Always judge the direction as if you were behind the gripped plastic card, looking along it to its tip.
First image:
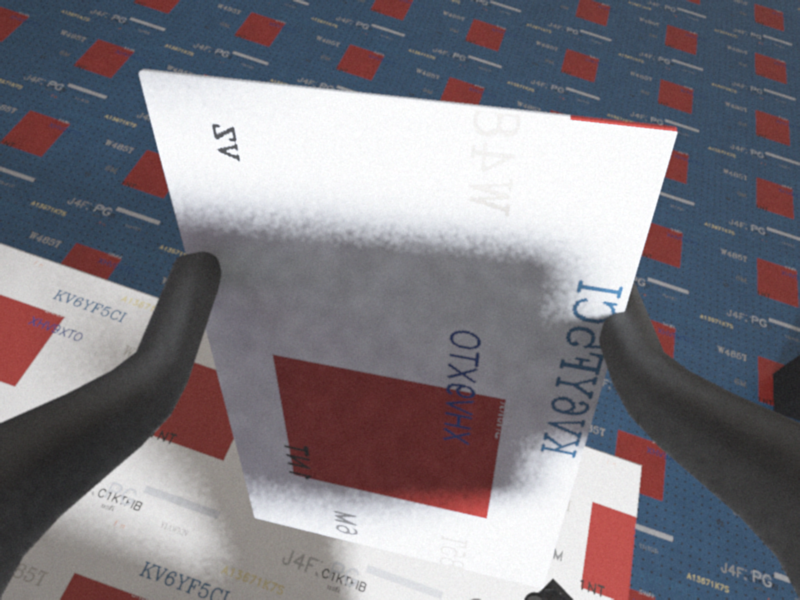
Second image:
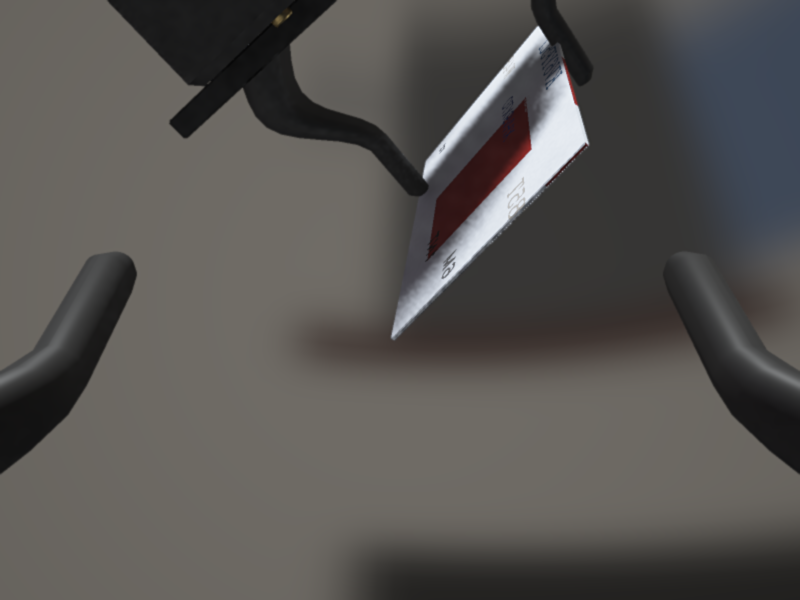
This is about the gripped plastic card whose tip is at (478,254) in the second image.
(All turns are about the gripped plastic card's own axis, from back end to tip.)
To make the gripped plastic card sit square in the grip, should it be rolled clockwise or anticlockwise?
Anticlockwise
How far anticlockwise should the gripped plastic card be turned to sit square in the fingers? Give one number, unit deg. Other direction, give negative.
15
